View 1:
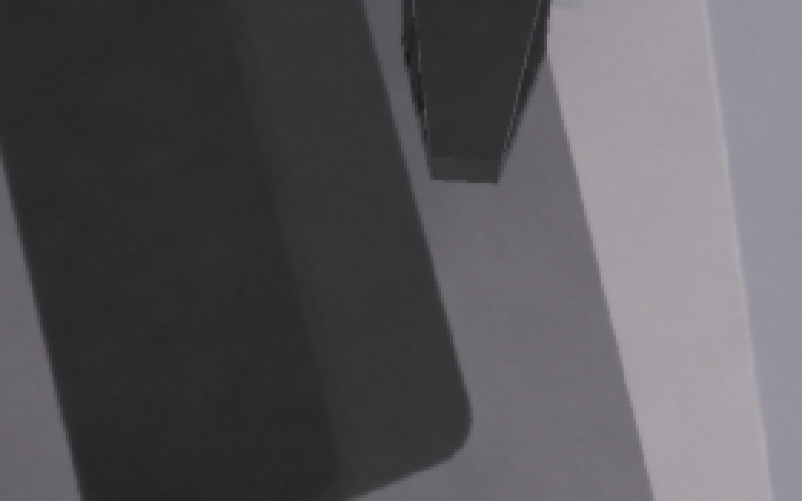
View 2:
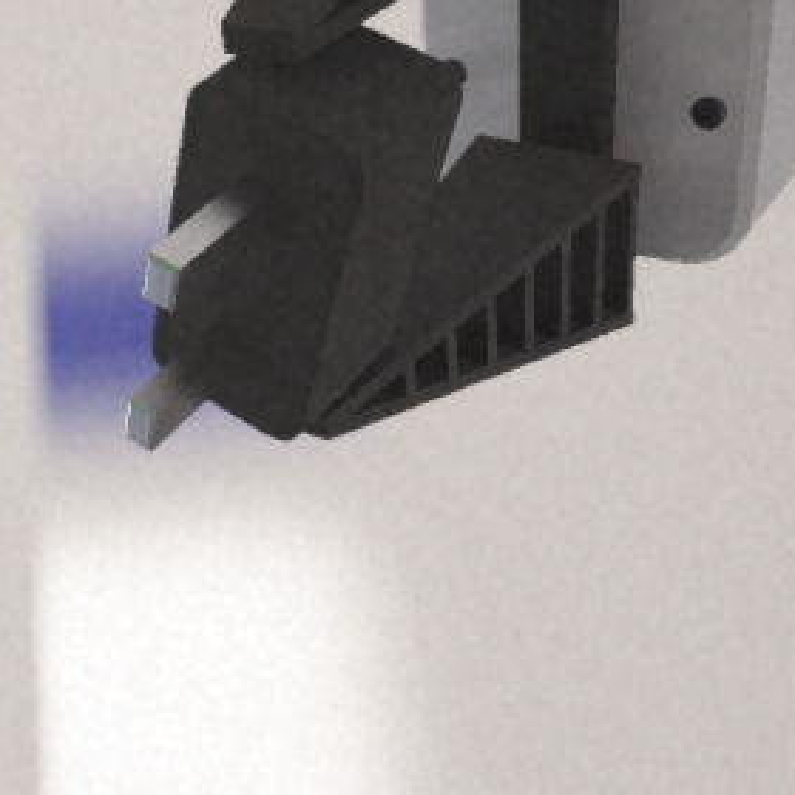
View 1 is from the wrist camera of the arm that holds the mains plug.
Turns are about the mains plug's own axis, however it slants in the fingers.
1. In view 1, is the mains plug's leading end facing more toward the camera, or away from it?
away

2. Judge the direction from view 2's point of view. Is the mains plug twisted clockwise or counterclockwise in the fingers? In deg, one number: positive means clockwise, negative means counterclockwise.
17.1

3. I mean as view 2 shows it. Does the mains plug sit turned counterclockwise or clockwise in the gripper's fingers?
clockwise
